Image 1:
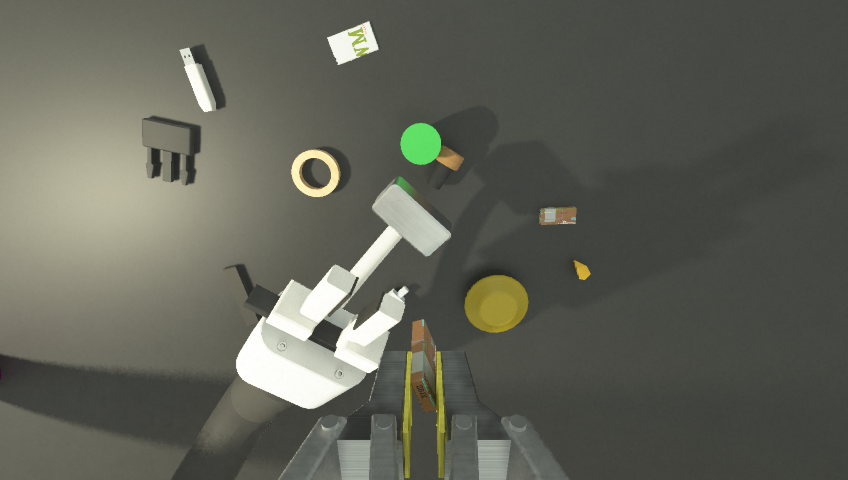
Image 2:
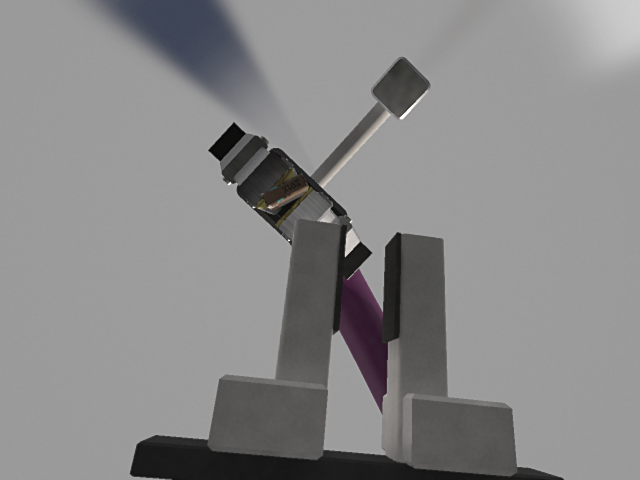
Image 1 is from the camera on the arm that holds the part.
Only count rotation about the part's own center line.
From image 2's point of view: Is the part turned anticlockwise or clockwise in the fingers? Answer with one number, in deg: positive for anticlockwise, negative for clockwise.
-19
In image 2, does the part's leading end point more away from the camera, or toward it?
Toward
